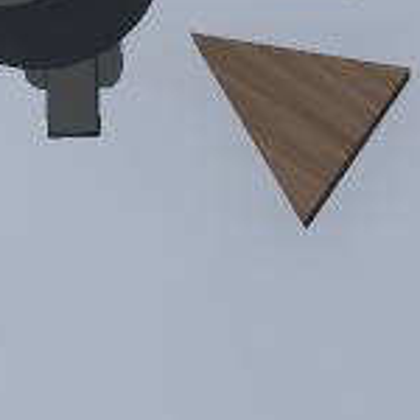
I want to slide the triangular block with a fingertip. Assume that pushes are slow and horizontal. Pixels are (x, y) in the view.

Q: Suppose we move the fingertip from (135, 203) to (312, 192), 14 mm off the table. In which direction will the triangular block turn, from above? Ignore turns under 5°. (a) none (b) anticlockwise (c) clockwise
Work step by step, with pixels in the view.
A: In the view, it goes mostly right.
The center of mass is at (302, 112).
The push's line passes below the center of mass.
Pushing right, below the center of mass, turns it counterclockwise.
Answer: b
